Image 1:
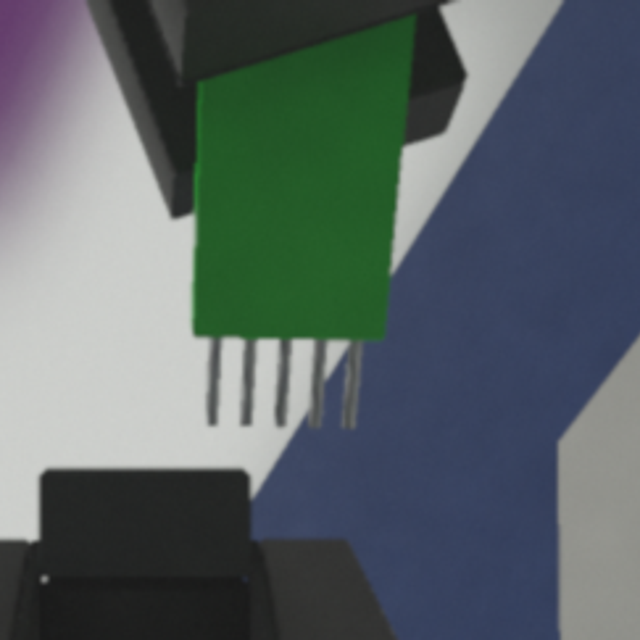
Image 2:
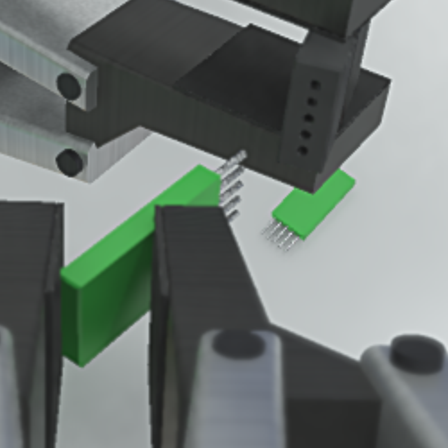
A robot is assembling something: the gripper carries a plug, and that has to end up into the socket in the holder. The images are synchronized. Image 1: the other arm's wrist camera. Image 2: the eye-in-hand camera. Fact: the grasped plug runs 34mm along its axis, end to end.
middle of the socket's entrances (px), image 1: (144, 469)
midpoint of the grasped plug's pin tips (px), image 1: (280, 425)
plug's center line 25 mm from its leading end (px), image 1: (303, 74)
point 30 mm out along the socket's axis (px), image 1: (144, 71)
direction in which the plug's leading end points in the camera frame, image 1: [-0.02, 0.88, 0.48]
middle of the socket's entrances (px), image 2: (308, 119)
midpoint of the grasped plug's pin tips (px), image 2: (240, 183)
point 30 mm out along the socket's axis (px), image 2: (244, 269)
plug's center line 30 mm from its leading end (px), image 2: (90, 305)
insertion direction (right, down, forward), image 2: [0.35, -0.64, 0.69]
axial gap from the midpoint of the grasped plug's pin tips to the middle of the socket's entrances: 3.6 mm
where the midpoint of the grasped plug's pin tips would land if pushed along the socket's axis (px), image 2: (247, 167)
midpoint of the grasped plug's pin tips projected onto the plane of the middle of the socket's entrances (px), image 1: (279, 474)
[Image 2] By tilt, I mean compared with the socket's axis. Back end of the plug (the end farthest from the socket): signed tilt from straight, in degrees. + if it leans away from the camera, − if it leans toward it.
5.5°
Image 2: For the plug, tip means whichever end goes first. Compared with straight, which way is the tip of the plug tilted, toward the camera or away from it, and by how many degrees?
Toward the camera, 5.5°
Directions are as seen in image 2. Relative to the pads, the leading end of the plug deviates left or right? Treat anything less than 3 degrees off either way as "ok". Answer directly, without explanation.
right
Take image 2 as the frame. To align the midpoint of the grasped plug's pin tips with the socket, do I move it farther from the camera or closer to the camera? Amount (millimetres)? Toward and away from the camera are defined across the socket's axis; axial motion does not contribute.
closer, 11.2 mm
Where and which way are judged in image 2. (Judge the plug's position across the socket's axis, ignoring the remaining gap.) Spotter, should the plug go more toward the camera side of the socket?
Yes
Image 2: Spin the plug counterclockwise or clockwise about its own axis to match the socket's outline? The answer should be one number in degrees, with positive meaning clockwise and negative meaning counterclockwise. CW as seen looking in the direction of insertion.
1.2
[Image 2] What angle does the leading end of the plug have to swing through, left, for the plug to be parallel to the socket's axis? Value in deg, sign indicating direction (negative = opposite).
19.3
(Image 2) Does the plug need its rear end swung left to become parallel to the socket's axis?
no
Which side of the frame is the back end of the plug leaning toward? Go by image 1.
Right
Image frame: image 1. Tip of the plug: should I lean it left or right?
Right.
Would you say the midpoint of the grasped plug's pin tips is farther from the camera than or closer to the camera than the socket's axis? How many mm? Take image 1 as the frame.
closer, 6.4 mm
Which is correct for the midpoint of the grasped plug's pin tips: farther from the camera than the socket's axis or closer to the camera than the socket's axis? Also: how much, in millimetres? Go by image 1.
closer, 6.4 mm
